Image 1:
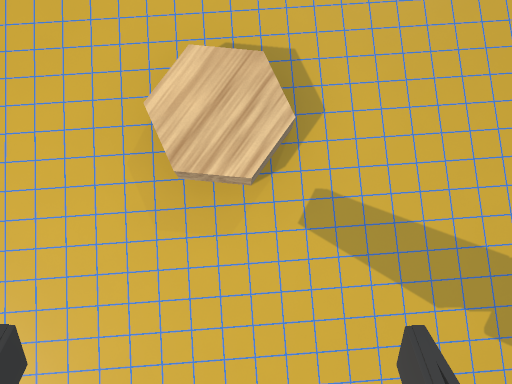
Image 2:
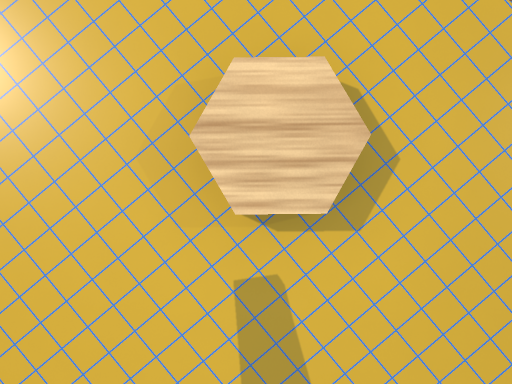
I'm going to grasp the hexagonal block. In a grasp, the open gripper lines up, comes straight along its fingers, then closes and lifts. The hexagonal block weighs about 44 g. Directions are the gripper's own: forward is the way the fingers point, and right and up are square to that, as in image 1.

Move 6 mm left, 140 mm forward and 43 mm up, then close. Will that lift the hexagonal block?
No

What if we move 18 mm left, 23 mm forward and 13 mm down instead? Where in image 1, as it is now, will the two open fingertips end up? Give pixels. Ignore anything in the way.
(2, 317) and (321, 318)

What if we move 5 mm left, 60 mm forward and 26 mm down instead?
(80, 273) and (339, 274)

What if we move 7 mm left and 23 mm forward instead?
(29, 286) and (360, 288)

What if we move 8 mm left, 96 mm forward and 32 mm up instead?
(76, 106) and (334, 108)

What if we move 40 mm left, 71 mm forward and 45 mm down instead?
(15, 291) and (253, 292)
